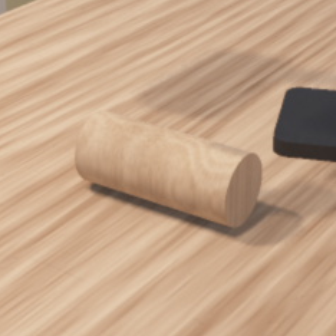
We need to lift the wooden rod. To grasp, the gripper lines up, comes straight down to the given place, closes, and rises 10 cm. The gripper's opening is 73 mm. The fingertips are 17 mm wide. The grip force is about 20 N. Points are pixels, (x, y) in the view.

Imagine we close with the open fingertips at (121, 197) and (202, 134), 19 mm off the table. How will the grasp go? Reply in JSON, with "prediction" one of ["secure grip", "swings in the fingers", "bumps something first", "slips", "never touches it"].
{"prediction": "secure grip"}
